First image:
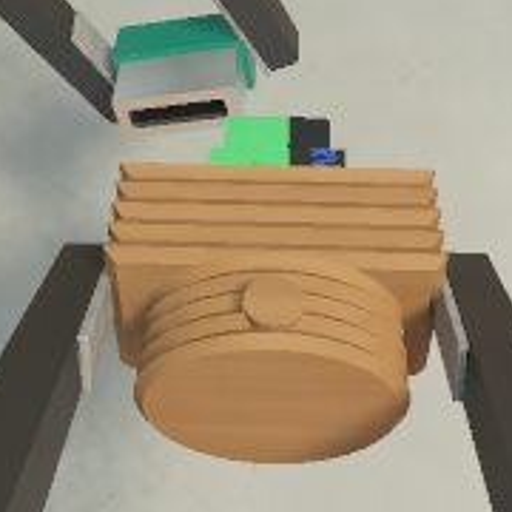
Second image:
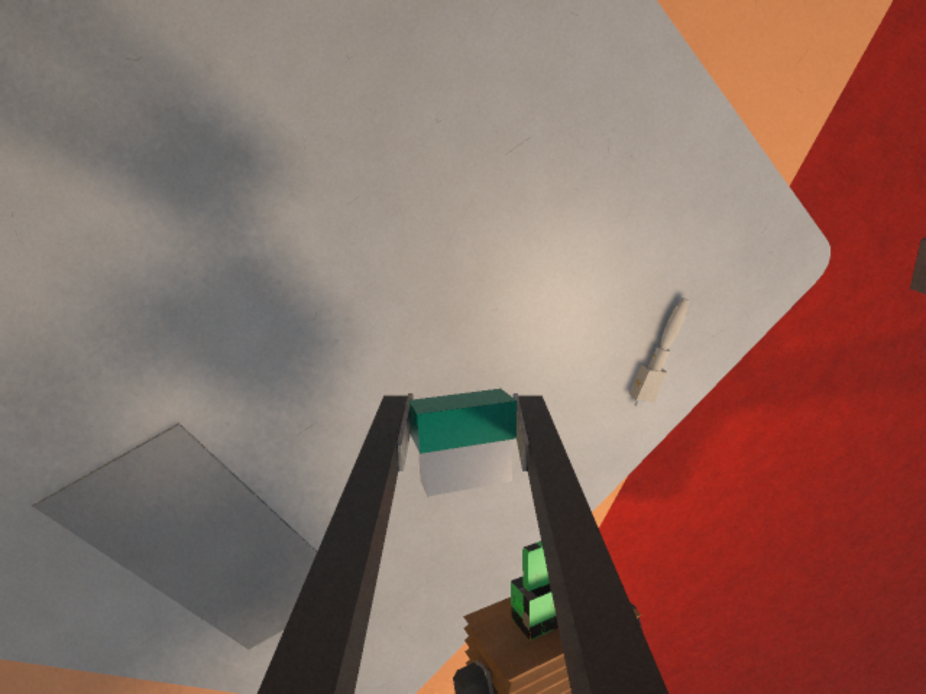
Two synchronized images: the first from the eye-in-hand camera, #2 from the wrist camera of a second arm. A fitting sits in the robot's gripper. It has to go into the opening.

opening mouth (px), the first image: [178, 113]
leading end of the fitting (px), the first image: [277, 122]
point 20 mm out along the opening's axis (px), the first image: [167, 184]
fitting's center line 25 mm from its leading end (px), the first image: [275, 227]
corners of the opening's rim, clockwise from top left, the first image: [132, 113], [221, 102], [224, 114], [136, 125]
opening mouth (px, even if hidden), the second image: [465, 481]
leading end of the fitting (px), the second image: [550, 540]
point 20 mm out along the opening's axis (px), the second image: [468, 544]
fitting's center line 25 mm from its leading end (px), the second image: [551, 616]
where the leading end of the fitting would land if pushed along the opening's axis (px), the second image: [550, 482]
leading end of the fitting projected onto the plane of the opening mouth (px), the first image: [279, 61]
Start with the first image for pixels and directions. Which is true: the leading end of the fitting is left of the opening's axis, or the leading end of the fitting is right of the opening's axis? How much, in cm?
1.83 cm right
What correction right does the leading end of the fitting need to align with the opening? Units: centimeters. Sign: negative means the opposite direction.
-1.83
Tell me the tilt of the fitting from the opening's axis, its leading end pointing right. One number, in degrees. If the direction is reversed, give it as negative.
0
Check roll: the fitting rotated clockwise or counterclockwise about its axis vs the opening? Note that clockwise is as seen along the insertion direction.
clockwise
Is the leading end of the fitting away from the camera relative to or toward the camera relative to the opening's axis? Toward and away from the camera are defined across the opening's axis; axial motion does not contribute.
toward
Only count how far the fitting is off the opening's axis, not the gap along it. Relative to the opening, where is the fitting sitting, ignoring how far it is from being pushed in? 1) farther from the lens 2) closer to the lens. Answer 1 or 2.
2
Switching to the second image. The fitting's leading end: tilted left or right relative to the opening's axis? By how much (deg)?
0°
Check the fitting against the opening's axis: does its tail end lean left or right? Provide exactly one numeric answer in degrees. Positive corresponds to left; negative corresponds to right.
0
